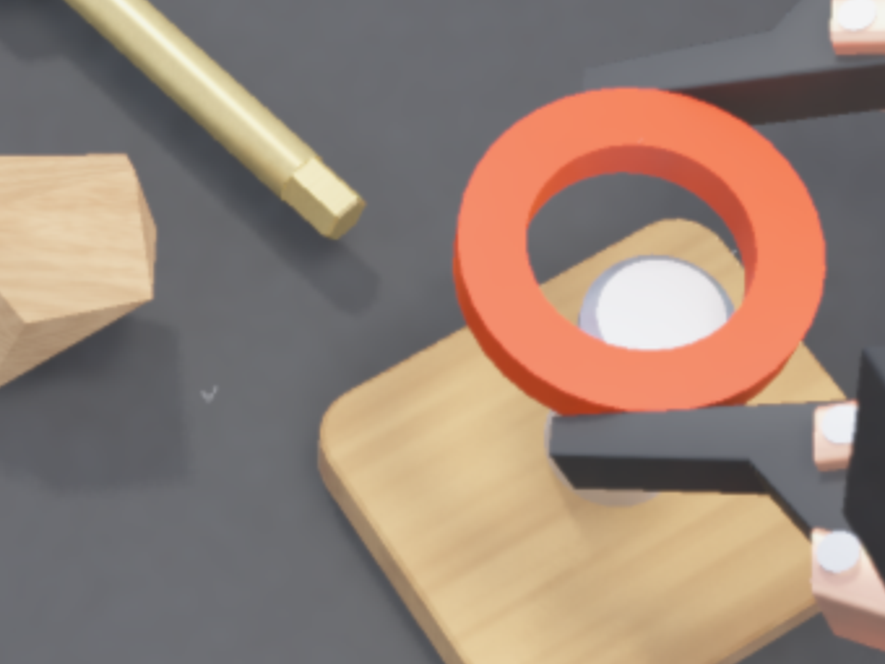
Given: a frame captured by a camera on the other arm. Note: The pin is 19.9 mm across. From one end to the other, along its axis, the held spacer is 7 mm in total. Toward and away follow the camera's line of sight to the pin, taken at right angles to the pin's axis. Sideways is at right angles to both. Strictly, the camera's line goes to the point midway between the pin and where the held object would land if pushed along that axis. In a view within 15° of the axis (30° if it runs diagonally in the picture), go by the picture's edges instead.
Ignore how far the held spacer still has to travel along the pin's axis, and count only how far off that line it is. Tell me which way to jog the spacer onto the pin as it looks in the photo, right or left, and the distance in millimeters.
Right, 5.5 millimeters
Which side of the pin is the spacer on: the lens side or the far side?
the far side
